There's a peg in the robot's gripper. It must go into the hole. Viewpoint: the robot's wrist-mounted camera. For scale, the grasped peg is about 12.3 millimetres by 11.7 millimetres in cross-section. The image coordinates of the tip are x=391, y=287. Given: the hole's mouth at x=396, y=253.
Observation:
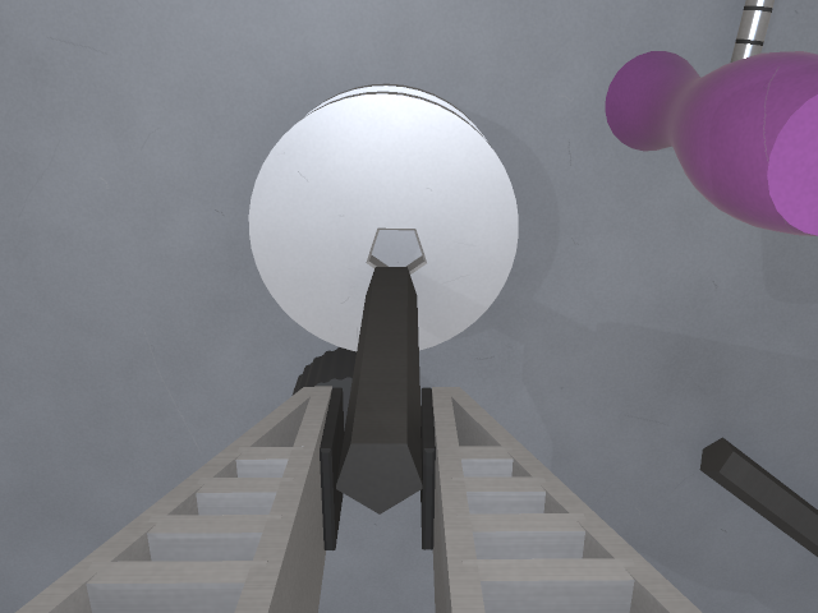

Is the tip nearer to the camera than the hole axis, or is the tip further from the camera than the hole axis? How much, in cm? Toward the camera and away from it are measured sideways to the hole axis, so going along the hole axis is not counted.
0.8 cm further

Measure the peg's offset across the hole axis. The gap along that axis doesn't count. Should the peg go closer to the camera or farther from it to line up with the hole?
Closer

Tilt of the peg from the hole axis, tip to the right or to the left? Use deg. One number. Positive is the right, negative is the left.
0.0

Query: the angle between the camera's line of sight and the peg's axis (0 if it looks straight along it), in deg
20.3

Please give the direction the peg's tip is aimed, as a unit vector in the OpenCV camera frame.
[-0.03, -0.36, 0.93]

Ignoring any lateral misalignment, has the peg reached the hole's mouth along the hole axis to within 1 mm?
Yes

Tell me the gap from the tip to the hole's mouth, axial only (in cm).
0.0

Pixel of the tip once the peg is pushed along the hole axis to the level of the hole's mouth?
x=391, y=287

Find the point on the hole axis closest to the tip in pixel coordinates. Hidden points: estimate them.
x=396, y=253

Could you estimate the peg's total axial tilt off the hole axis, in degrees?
0.0
